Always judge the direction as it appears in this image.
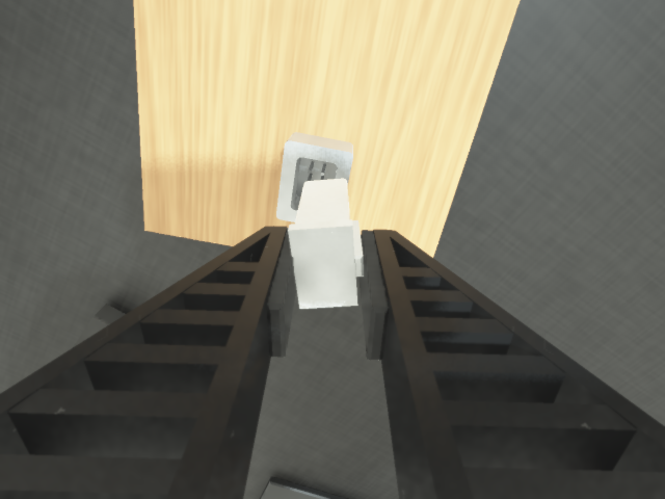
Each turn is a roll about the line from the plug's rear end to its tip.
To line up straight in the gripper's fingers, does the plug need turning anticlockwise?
no
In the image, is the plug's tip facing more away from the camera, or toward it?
away
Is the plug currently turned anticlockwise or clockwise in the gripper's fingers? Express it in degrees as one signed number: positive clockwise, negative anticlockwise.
-6
